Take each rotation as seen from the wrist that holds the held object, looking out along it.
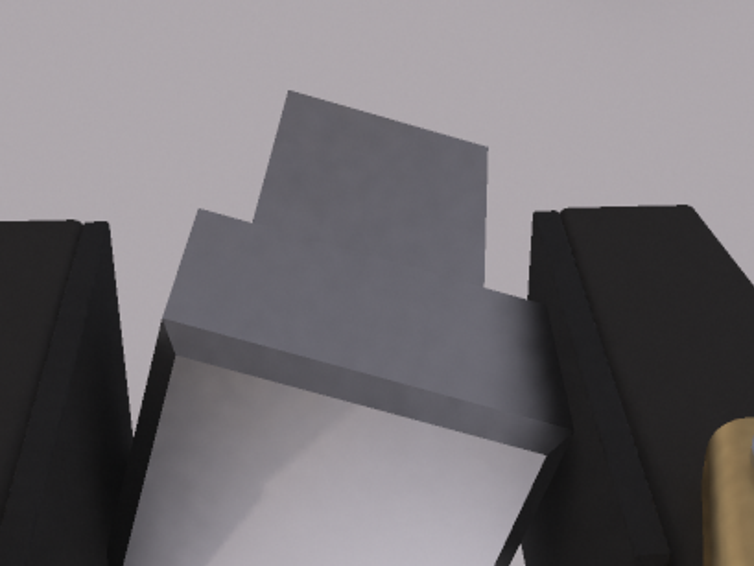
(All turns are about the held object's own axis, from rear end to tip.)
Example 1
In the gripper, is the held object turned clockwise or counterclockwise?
Clockwise
